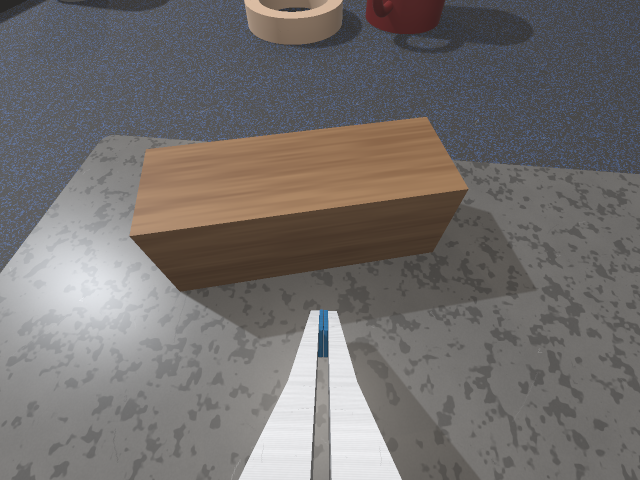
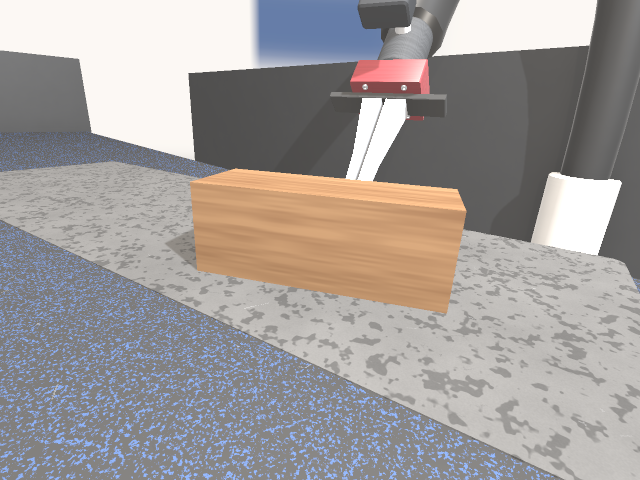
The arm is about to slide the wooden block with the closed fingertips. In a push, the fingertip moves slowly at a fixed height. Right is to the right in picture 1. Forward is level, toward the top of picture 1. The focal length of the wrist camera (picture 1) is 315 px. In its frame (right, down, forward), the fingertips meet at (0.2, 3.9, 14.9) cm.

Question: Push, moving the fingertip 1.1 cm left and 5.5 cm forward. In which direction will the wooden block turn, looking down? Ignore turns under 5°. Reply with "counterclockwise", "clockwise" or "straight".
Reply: straight

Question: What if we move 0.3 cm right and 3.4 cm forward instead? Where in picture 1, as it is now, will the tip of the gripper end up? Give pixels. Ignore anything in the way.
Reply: (328, 260)

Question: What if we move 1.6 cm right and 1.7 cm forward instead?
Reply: (356, 289)
